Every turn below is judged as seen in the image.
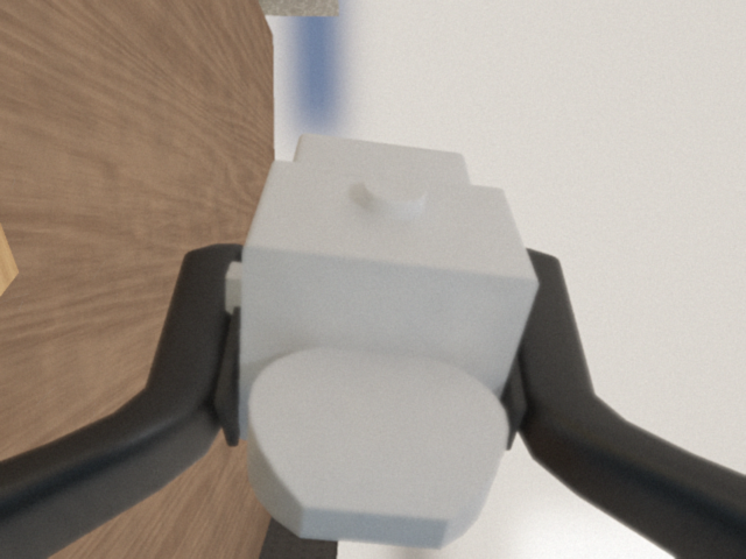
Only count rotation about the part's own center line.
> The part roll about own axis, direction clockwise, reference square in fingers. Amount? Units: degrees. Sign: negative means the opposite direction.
7

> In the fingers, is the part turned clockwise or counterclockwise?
Clockwise
